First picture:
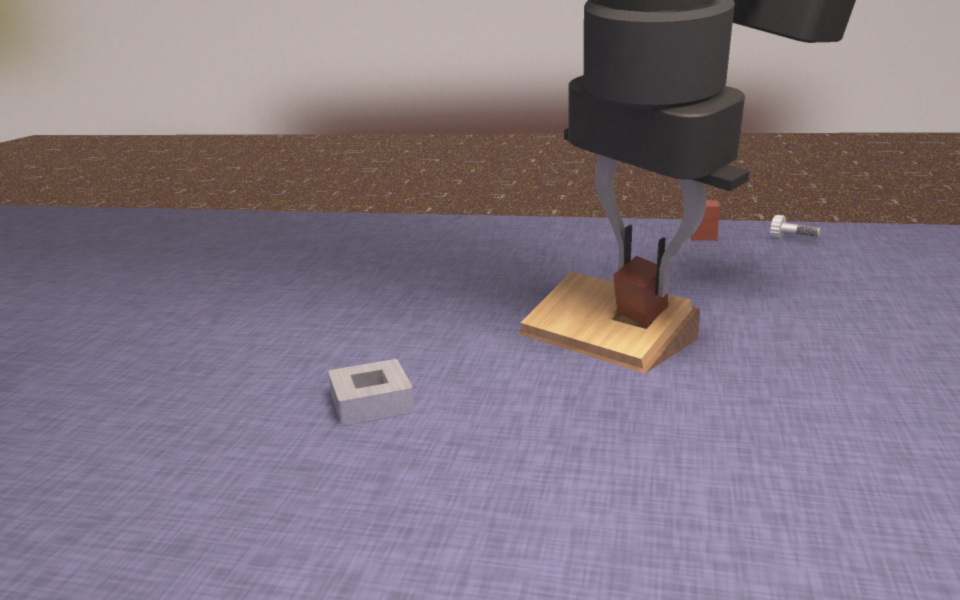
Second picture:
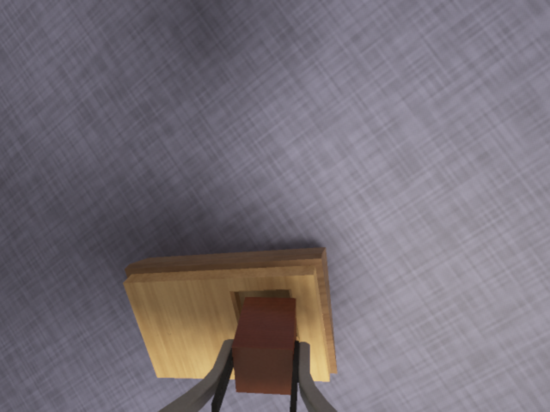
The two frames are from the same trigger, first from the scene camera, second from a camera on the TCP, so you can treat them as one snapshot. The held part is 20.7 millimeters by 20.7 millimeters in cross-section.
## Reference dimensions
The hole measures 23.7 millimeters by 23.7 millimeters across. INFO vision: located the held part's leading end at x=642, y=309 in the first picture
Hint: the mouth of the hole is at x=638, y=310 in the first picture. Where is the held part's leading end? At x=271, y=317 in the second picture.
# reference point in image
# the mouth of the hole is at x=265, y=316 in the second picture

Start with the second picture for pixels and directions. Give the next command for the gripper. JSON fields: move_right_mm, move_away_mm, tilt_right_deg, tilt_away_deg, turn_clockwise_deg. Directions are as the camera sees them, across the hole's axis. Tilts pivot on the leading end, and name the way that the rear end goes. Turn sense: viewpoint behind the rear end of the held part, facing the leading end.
{"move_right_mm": -2.7, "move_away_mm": 1.2, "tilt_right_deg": -5, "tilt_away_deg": 2, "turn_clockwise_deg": -8}
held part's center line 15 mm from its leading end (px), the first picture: x=641, y=290
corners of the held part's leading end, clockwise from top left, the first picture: x=617, y=313, x=639, y=293, x=668, y=306, x=645, y=326
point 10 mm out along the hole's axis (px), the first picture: x=636, y=296
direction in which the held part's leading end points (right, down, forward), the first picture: [0.19, 0.76, 0.62]
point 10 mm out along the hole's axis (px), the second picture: x=260, y=332
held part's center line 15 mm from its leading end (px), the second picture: x=267, y=343
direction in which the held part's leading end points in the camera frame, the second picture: [0.09, -0.37, 0.93]
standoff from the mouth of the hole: 1.2 mm
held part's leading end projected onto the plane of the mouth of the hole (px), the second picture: x=271, y=316
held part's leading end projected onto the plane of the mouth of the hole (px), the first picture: x=643, y=311

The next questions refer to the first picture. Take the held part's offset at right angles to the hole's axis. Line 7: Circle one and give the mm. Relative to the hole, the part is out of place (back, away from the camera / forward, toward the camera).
Forward, toward the camera, 1.8 mm

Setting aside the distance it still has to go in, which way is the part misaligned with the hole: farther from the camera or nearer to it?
Nearer
